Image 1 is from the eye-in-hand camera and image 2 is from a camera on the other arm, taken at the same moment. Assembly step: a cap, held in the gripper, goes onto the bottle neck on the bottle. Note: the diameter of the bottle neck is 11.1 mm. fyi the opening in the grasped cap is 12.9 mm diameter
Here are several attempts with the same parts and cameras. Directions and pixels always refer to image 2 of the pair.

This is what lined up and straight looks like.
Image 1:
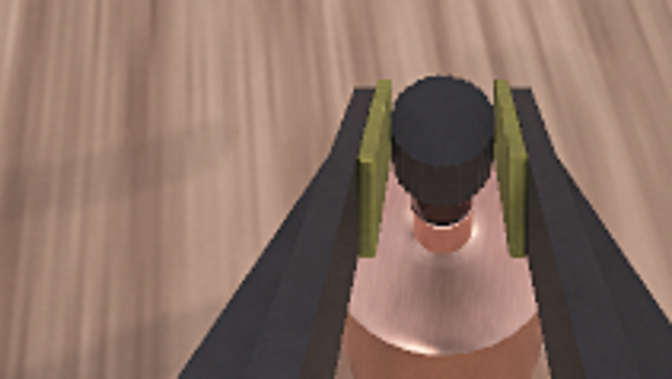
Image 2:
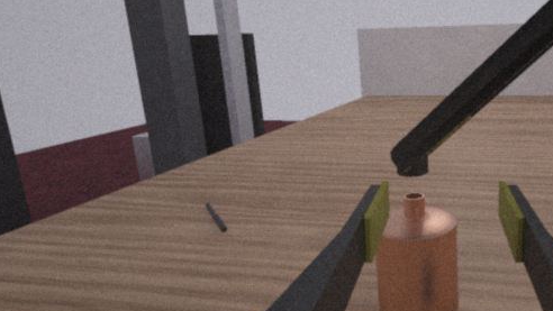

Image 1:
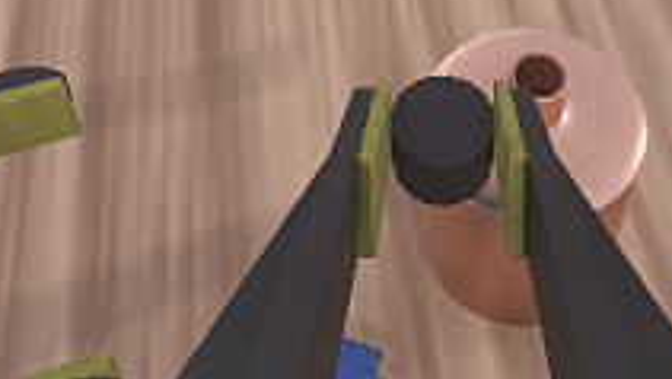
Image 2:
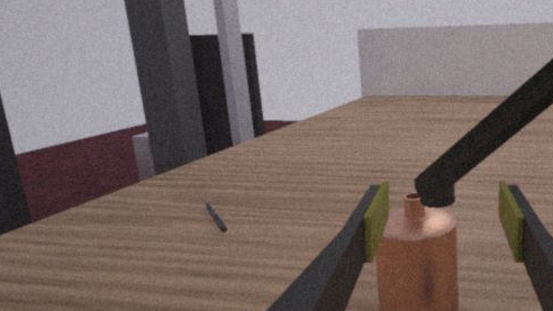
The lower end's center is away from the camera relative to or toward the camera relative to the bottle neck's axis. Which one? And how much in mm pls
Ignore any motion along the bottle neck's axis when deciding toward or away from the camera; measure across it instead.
Toward, 24.5 mm
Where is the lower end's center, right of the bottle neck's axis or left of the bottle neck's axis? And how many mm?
Right, 11.6 mm
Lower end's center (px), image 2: x=437, y=201

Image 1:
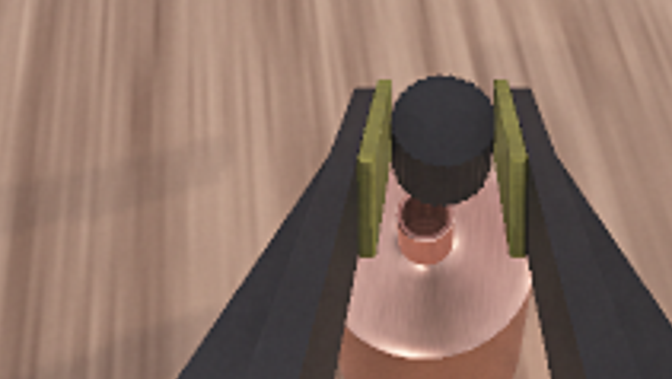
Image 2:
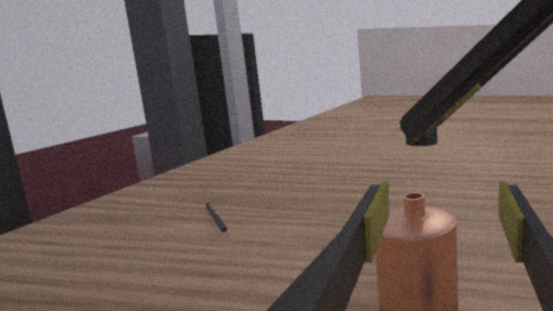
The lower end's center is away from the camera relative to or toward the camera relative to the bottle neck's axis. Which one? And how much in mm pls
Away, 0.9 mm
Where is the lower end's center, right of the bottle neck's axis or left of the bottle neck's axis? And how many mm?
Right, 5.3 mm
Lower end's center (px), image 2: x=421, y=143

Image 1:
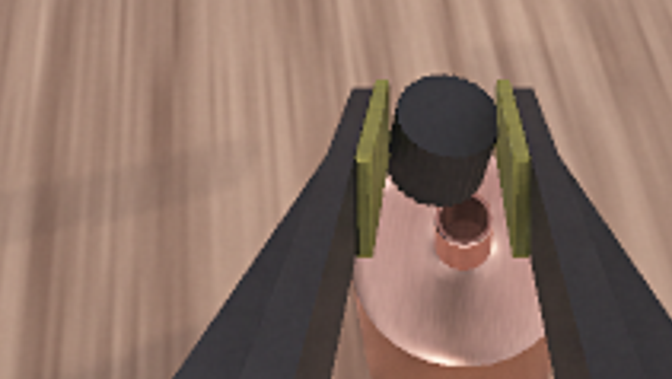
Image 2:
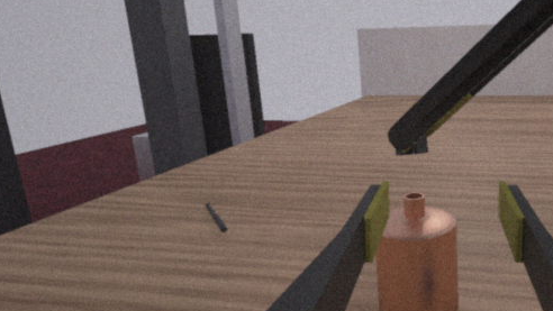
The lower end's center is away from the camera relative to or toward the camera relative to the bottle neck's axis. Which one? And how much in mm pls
Toward, 5.8 mm
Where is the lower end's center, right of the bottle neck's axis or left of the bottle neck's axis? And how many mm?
Right, 0.1 mm
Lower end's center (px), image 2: x=412, y=153

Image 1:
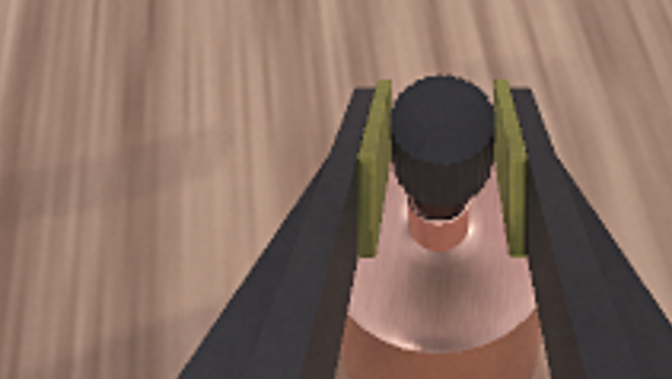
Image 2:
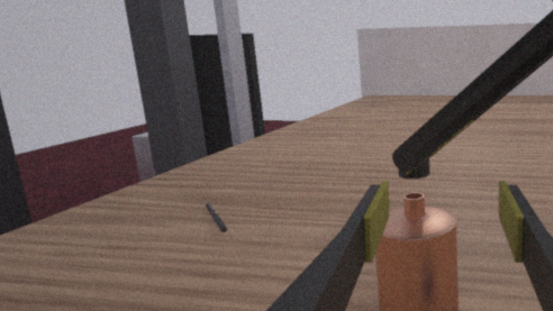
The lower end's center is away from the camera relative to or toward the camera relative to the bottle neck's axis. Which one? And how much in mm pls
Away, 0.4 mm
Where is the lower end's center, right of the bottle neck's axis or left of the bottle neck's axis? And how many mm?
Right, 0.8 mm
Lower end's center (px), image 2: x=414, y=174

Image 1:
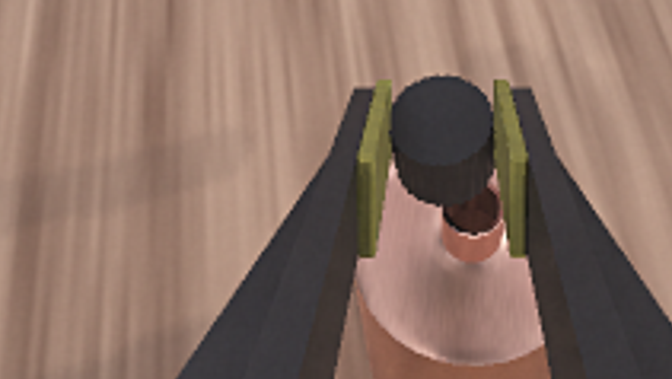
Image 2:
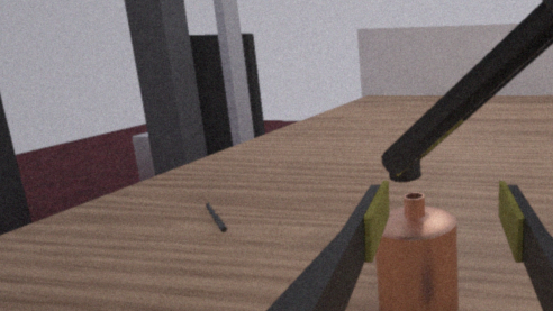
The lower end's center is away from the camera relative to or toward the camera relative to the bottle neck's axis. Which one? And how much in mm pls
Toward, 3.5 mm
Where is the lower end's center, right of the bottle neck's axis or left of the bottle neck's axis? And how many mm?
Left, 3.9 mm
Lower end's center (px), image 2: x=405, y=176
